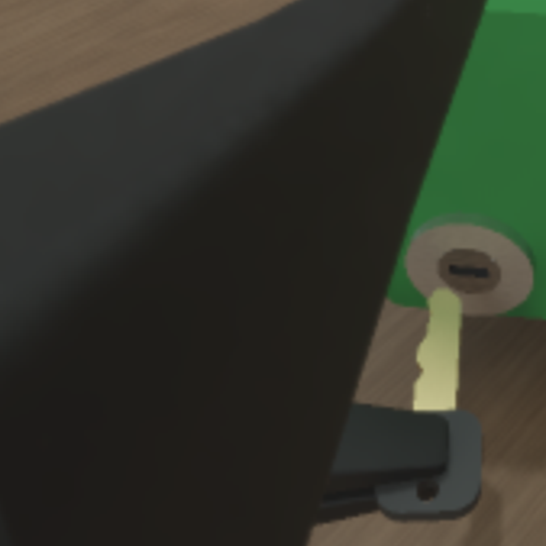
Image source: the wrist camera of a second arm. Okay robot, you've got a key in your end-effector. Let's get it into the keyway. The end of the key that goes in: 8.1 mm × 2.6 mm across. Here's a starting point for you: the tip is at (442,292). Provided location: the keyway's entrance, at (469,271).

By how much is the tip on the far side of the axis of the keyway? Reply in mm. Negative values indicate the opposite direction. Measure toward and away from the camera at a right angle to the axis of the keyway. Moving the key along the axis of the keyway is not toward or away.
1
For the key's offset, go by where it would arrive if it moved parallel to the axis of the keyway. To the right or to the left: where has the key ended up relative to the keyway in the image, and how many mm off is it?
To the left, 4 mm
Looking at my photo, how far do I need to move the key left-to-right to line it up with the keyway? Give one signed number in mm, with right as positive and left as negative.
+4 mm
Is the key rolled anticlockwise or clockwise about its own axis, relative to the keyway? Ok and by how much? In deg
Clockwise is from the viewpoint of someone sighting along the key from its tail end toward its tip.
Unclear from this view: somewhere between 24.0° clockwise and 6.0° anticlockwise. A closer look or another angle would help.
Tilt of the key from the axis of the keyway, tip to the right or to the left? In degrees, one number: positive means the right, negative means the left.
-10.4
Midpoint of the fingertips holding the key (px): (448,455)
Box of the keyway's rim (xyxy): [449, 264, 489, 278]
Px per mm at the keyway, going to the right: 4.6
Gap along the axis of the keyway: 6 mm
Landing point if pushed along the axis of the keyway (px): (449,270)
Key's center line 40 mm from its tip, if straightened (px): (390,469)
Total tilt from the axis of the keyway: 11.0°
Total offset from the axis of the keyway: 4 mm
